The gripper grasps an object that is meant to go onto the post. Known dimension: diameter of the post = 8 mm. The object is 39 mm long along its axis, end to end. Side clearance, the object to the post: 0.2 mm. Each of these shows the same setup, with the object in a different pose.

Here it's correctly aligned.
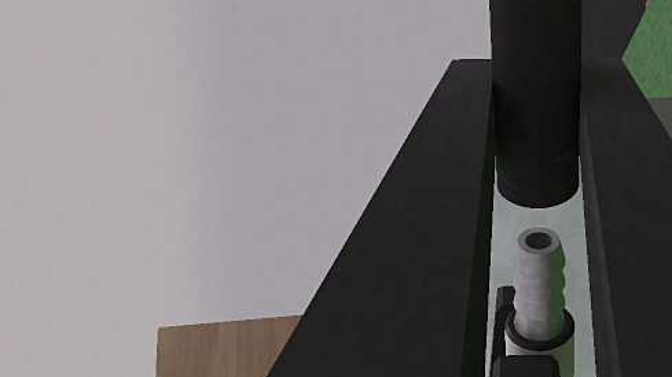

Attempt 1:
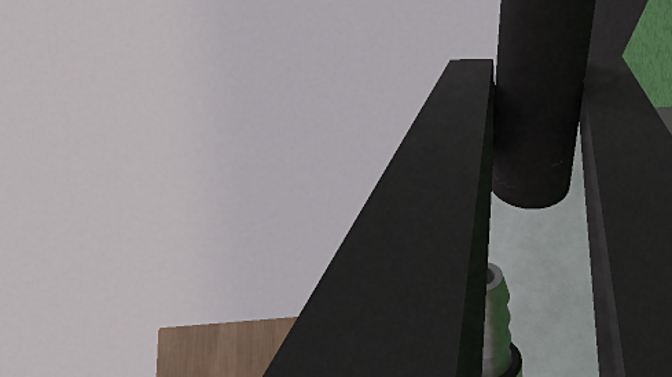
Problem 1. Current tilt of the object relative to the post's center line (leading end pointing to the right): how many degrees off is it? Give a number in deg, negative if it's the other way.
-5
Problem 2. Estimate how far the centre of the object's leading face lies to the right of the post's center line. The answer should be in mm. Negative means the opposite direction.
7.4
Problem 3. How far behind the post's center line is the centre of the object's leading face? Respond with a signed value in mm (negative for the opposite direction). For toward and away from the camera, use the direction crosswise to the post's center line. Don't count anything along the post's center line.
7.5
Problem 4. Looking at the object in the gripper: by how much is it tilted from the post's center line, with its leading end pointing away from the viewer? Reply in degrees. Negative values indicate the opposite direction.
5
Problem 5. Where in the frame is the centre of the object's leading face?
(529, 183)
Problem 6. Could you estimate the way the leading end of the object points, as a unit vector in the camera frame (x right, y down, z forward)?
[-0.08, 0.81, 0.58]
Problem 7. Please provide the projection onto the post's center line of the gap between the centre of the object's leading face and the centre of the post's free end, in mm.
10.3 mm

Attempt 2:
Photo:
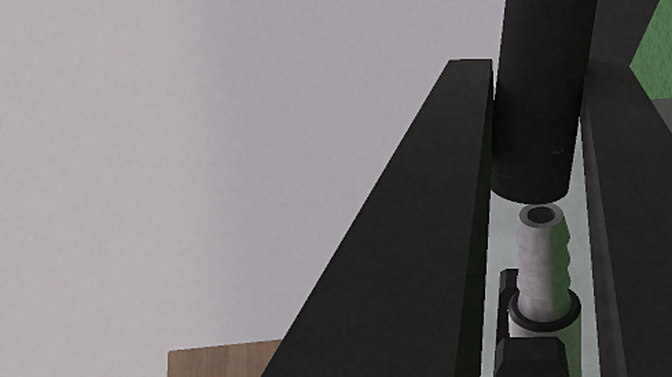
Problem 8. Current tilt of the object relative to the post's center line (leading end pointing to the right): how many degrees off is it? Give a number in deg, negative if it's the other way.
-9
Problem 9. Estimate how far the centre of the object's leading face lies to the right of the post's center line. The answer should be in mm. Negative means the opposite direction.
-1.8
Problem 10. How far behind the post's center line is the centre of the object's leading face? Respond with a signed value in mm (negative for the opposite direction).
0.6
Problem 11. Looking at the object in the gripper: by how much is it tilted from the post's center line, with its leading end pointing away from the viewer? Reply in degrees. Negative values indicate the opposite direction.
-7
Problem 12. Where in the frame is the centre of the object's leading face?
(526, 185)
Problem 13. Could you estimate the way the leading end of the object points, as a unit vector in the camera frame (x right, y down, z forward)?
[-0.12, 0.92, 0.38]
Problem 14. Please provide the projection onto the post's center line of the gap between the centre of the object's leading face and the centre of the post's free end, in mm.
4.7 mm
